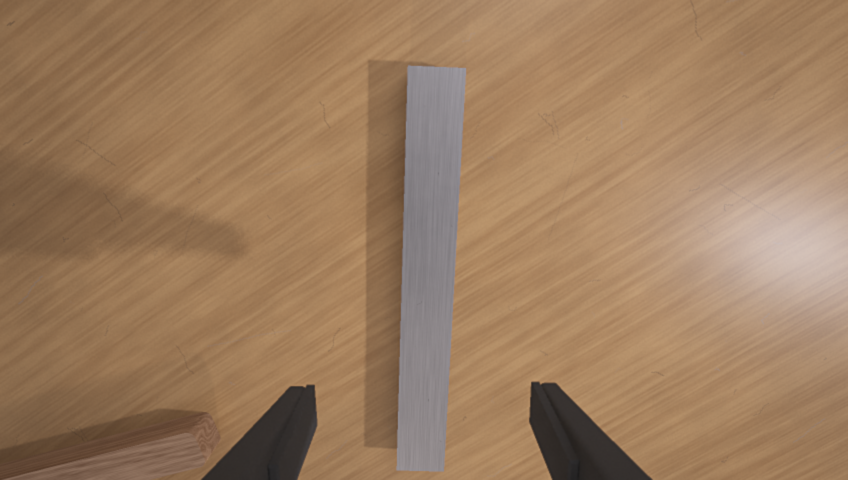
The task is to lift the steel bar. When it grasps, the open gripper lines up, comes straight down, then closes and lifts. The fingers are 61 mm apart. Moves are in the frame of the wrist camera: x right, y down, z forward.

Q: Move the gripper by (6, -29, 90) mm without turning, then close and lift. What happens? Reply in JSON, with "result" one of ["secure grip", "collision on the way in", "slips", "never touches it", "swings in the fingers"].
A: {"result": "secure grip"}
